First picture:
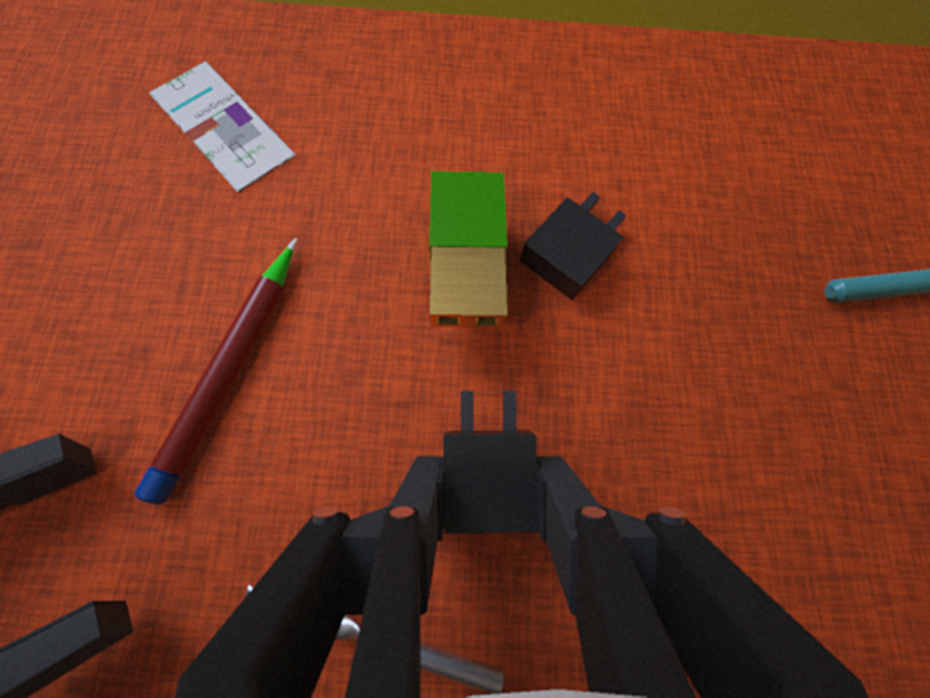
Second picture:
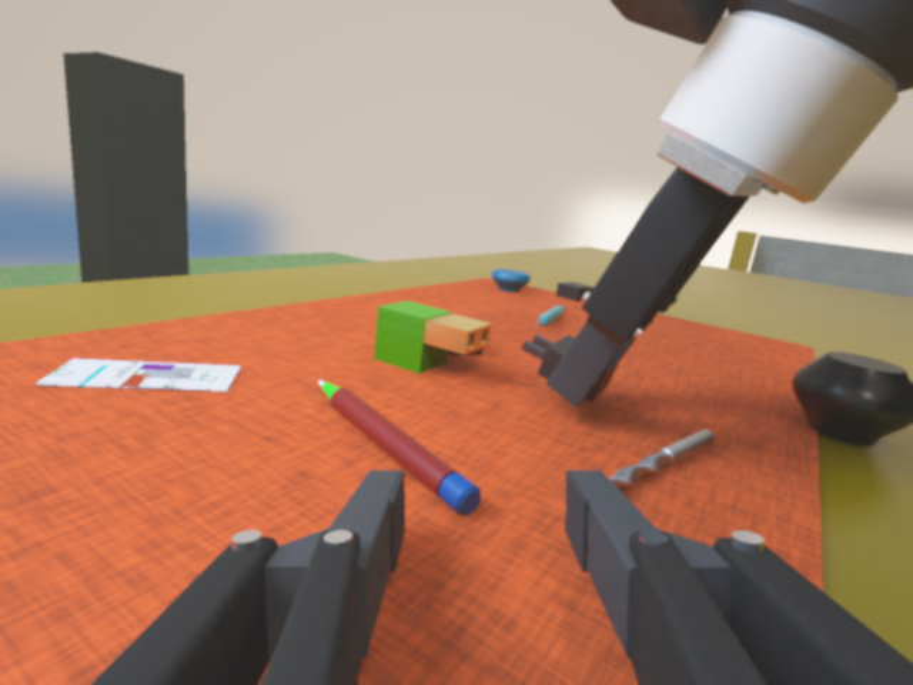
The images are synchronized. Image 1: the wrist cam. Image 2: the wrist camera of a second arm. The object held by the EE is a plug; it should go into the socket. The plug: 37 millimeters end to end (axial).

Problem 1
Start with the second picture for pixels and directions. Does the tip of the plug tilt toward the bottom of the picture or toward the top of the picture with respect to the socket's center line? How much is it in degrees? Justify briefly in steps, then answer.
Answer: Tip at (529, 341)
30 mm back along its center line: (590, 372)
If it were straight, that would be at (594, 358)
The difference has a component of 14.2 px toward the bottom of the picture
At about 2.37 px/mm, that's 14.2 / 2.37 = 6.0 mm
Its back end leans asin(6.0 / 30) = 12° that way, so its tip points toward the top of the picture
Answer: Up, 12°
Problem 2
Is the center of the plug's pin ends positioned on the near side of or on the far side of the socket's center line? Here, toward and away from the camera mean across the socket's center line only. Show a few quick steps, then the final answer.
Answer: The second picture: tip at (529, 341), socket at (479, 338)
The first picture: tip at (488, 390), socket at (467, 321)
Let g be the gap along the axis, d the offset away from the second picture's camera, and s the offset downward in the second picture
s ≈ -4.5 mm
In the second picture it looks 22.0 mm out along the axis: 0.9 g + 0.43 d = 22.0
In the first picture it looks 5.6 mm across the axis (right is positive): 0.95 d - 0.32 s = 5.6
Solving: g = 22.4 mm, d = 4.4 mm
Answer: Far side
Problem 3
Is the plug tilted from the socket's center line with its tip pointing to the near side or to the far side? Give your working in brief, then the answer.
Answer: If it were straight, the plug would be seen about 70° from end-on
It's seen about 74° from end-on
Its back end leans 74 - 70 = 4° to the far side, so its tip points to the near side
Answer: Near side
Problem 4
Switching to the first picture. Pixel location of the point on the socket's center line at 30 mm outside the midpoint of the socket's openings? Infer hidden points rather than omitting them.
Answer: (468, 419)
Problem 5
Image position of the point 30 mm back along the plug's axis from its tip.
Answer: (489, 498)
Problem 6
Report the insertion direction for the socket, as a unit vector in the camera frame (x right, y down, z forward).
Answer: [0.00, -0.95, 0.30]
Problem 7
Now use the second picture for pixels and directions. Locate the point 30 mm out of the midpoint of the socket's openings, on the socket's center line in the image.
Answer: (539, 355)
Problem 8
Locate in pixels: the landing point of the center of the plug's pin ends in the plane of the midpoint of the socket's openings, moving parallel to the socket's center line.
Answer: (485, 330)
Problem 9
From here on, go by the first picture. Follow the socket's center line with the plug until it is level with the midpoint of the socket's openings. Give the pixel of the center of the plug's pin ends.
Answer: (486, 317)
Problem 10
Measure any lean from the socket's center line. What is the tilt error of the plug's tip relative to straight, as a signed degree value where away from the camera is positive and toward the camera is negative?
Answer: -12°
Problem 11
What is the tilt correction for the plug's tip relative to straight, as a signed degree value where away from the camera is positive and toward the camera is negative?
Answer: +12°
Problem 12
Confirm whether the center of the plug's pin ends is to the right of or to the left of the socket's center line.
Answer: Right
